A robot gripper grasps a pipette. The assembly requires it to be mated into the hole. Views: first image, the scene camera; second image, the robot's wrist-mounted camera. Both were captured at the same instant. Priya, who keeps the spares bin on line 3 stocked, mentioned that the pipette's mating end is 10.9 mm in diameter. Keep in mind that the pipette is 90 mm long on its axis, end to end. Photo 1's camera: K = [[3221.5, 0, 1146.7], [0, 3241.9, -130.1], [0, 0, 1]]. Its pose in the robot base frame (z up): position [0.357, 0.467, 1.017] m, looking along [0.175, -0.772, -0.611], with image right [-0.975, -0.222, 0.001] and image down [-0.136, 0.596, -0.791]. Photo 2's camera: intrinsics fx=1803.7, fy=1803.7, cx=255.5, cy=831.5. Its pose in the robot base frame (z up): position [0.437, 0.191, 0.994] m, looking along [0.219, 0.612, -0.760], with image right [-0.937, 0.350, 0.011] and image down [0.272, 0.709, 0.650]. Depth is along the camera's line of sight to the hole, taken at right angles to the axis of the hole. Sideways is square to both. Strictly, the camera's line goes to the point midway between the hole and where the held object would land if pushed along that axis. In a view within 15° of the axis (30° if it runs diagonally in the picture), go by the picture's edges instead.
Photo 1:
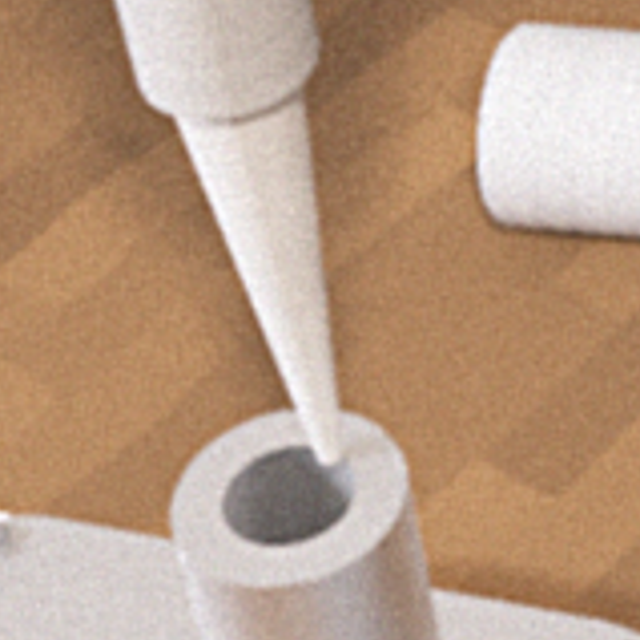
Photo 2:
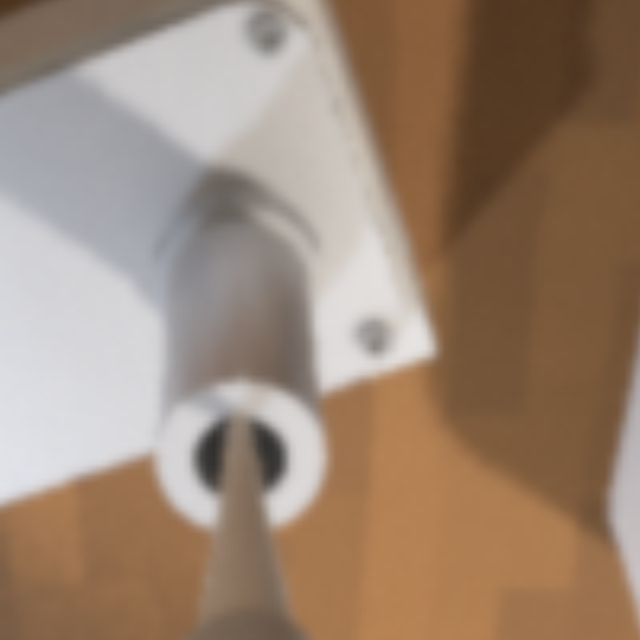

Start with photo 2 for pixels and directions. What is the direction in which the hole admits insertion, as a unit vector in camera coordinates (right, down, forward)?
[-0.01, -0.65, 0.76]
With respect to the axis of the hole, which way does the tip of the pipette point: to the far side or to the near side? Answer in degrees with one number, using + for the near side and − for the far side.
+2
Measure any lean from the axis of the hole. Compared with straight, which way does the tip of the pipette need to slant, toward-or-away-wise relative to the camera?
Away from the camera
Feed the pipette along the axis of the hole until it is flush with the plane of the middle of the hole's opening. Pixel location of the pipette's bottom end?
(239, 420)
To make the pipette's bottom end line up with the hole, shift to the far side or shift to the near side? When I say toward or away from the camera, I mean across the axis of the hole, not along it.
far side
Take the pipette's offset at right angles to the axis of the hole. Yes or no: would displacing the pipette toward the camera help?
No
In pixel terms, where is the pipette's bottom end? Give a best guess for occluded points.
(239, 421)
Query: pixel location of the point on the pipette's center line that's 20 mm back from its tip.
(242, 510)
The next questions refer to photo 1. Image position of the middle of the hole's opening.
(289, 495)
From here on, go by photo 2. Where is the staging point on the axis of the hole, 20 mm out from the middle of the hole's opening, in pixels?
(241, 545)
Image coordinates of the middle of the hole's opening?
(240, 459)
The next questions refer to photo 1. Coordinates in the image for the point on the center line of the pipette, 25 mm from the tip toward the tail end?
(281, 264)
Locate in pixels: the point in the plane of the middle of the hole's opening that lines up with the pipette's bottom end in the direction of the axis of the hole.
(331, 456)
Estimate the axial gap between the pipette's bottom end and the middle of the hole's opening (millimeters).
0
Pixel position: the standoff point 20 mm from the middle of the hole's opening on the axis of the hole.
(252, 337)
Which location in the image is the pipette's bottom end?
(330, 455)
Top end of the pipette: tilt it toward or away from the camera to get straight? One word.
away
